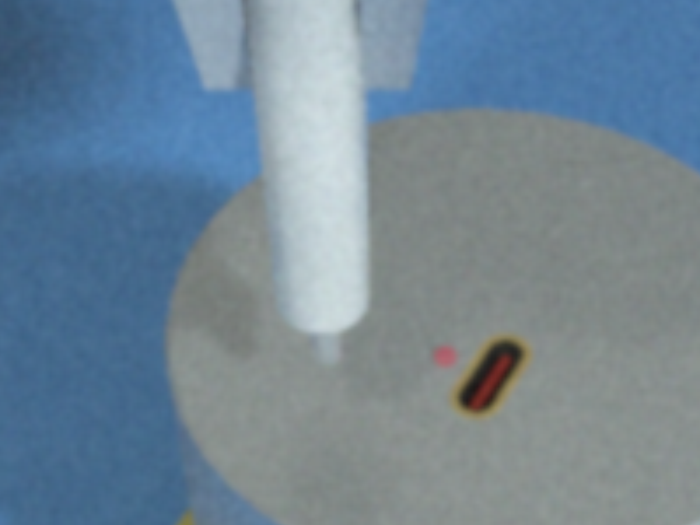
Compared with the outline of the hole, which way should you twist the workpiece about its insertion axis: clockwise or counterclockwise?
Twist it clockwise.
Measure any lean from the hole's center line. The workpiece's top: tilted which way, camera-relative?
Toward the camera.
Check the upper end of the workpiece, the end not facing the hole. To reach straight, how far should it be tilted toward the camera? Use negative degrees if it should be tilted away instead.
-3°
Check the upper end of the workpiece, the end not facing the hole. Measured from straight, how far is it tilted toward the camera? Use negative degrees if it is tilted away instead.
3°
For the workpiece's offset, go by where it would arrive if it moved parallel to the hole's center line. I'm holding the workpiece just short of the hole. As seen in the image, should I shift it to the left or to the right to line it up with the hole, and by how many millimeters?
To the right, 13.5 mm
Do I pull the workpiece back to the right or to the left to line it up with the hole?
right
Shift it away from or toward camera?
Away
